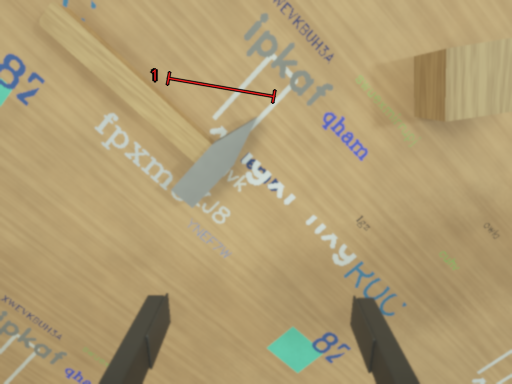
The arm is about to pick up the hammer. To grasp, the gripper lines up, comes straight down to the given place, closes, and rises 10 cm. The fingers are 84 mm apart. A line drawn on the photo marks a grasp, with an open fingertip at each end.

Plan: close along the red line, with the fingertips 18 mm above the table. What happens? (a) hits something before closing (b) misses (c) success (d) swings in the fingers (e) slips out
b
